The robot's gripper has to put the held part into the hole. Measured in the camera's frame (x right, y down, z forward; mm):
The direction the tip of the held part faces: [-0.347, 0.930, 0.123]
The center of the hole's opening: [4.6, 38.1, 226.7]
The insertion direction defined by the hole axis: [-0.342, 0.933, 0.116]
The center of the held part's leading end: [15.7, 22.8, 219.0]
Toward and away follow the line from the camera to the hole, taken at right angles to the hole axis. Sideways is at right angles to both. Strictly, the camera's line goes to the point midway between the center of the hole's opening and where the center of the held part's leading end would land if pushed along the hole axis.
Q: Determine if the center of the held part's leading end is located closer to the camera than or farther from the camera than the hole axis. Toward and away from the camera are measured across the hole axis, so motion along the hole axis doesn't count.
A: Closer
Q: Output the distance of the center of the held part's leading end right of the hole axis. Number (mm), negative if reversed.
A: 5.7
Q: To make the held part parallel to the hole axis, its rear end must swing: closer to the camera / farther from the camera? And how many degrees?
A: 0°
